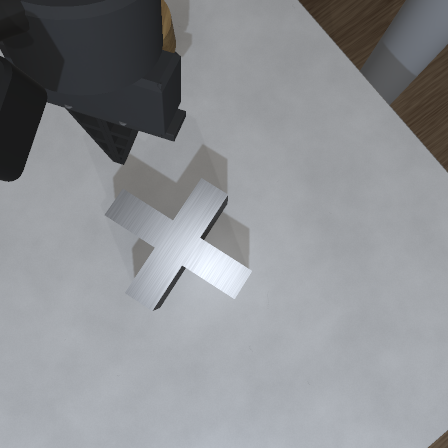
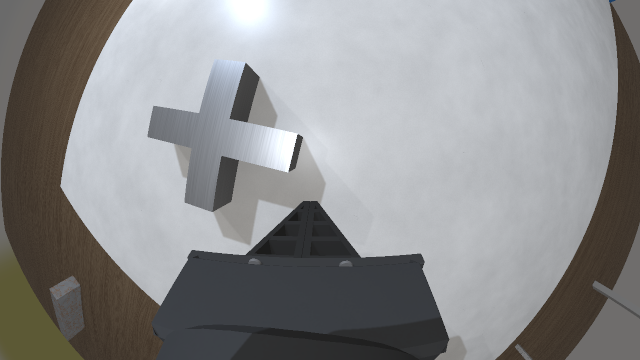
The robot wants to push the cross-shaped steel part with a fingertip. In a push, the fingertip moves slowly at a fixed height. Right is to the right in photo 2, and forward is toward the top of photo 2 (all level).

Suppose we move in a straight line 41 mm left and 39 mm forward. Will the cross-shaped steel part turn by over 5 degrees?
Yes

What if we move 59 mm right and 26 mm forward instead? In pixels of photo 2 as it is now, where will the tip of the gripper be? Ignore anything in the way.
[405, 162]

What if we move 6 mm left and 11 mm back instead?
[300, 221]

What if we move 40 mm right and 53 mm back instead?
[369, 277]
